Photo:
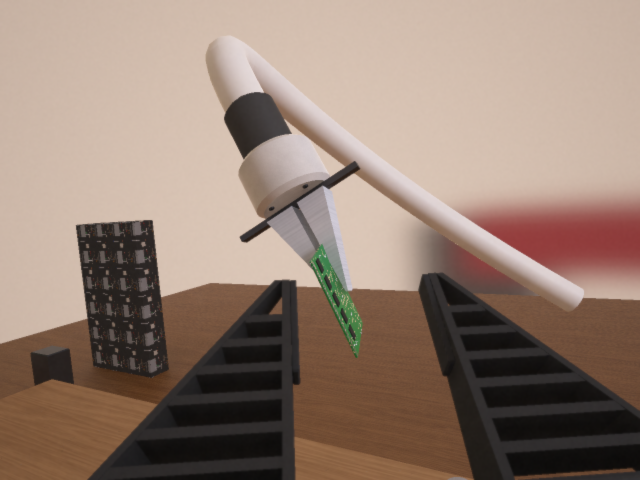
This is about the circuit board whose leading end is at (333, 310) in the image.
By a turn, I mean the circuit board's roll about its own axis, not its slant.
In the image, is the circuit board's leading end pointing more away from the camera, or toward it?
Toward
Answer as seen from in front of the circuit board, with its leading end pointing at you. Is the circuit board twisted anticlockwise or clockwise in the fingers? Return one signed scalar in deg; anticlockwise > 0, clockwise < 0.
-8
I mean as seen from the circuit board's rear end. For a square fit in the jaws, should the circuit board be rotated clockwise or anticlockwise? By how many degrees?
Clockwise, 8°
